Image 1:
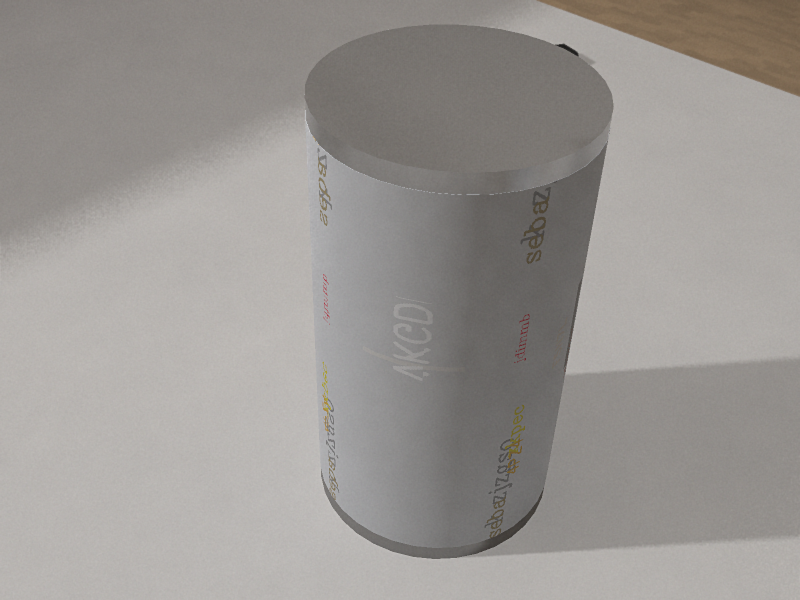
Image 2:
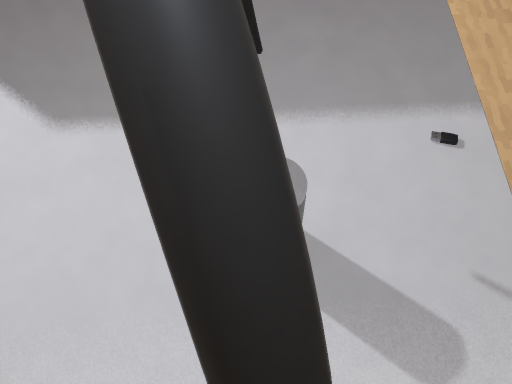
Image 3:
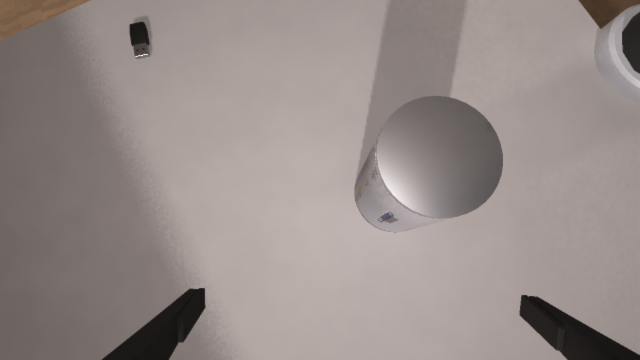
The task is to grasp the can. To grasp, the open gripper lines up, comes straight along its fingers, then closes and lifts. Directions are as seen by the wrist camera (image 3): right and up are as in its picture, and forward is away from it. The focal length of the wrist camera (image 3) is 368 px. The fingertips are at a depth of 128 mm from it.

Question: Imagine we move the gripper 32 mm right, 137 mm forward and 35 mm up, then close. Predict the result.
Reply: It's held firmly, and lifts cleanly.

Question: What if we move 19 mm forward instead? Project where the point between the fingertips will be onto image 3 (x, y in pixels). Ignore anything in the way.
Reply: [356, 285]

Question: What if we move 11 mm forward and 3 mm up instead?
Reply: [359, 284]

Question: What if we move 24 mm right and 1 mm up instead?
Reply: [430, 298]

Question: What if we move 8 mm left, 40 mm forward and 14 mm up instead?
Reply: [335, 242]

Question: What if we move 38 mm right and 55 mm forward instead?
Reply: [425, 264]

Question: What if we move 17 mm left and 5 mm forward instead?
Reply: [314, 296]
